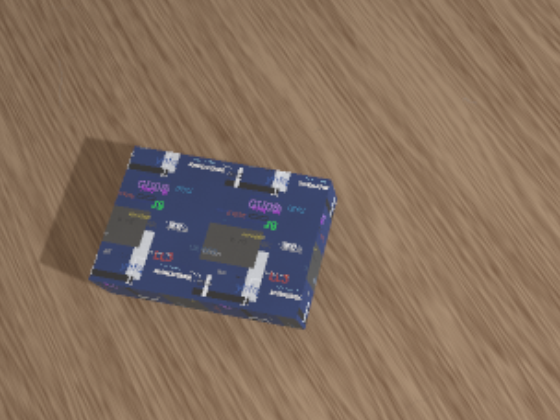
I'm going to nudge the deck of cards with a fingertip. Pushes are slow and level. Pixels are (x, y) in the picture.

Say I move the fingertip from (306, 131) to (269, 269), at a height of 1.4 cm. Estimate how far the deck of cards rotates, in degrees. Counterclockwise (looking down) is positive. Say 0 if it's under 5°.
-46
